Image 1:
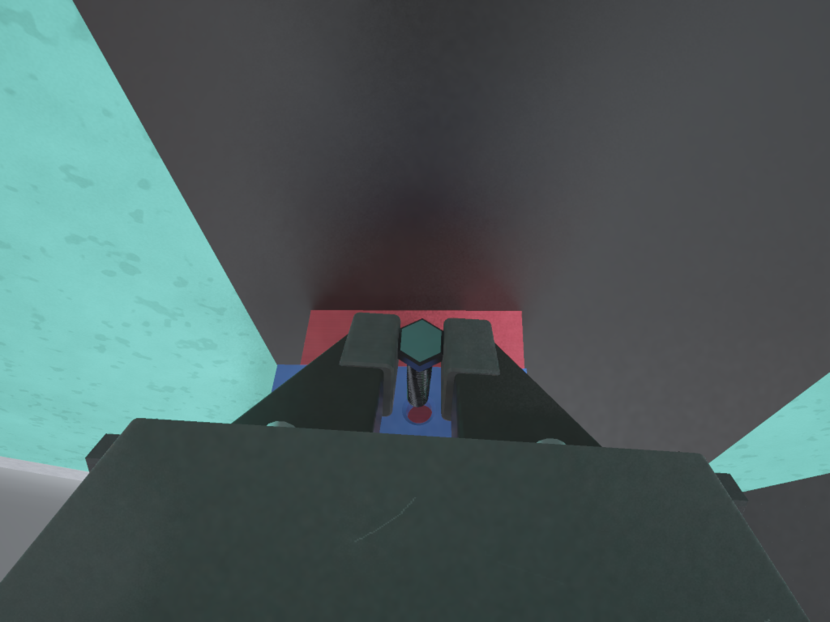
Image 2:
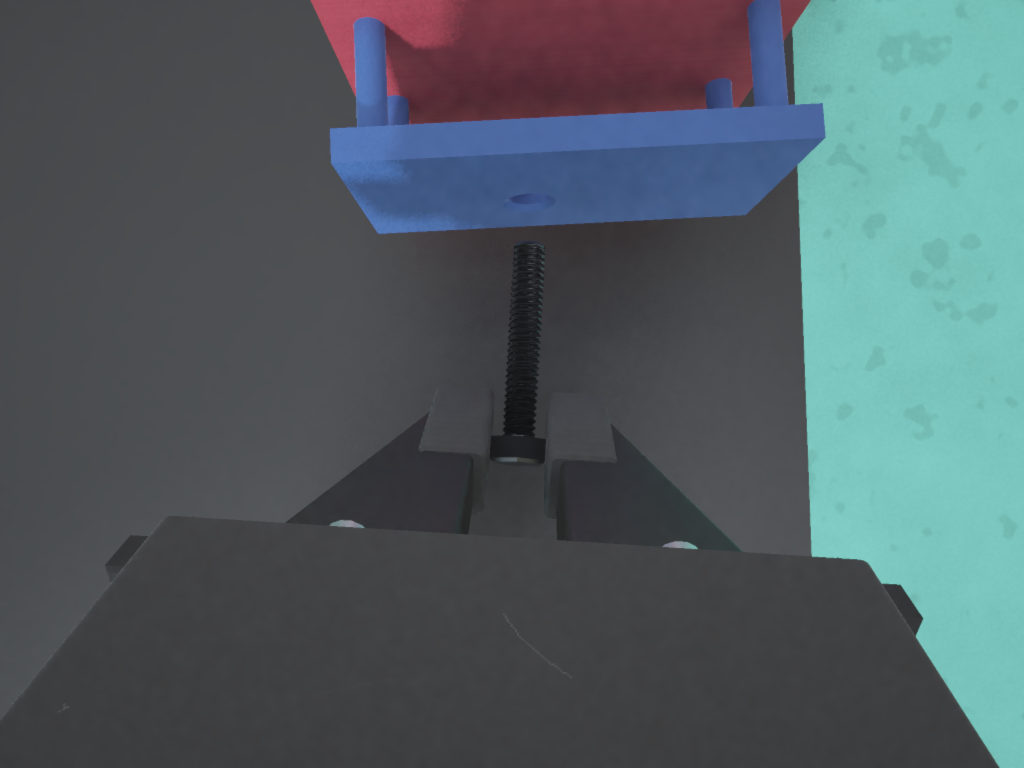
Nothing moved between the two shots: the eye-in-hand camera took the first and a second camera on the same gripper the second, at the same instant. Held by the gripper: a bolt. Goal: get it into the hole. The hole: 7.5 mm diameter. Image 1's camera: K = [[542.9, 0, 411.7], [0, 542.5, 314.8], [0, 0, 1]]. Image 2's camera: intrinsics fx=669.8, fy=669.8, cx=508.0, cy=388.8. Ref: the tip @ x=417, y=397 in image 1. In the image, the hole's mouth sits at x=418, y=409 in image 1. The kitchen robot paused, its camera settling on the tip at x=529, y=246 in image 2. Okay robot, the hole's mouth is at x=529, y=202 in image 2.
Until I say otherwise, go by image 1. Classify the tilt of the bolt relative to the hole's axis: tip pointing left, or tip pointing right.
Left

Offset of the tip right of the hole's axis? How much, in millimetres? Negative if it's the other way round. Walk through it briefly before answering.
Tip at x=417, y=397, hole at x=418, y=409
Gap along the axis ≈ 8.2 mm
Pushed straight in, it lands at x=420, y=409
Its miss has a component of 1.4 px right
Scale that way ≈ 3.52 px/mm
Offset = 1.4 / 3.52 = 0.4 mm
Answer: 0.4

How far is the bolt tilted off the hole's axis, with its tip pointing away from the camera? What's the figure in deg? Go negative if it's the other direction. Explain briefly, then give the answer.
If it were straight, the bolt would be seen about 25° from end-on
It's seen about 17° from end-on
Its tail end leans 25 - 17 = 8° toward the camera, so its tip points away from the camera
Answer: 8
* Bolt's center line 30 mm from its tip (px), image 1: x=420, y=357
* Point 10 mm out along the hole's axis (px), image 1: x=415, y=394
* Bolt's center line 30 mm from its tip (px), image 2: x=520, y=407
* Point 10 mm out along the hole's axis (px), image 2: x=532, y=256
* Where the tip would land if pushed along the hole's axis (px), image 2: x=527, y=203

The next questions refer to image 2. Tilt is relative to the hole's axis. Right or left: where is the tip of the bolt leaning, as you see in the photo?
right

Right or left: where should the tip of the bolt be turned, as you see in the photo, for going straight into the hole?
left
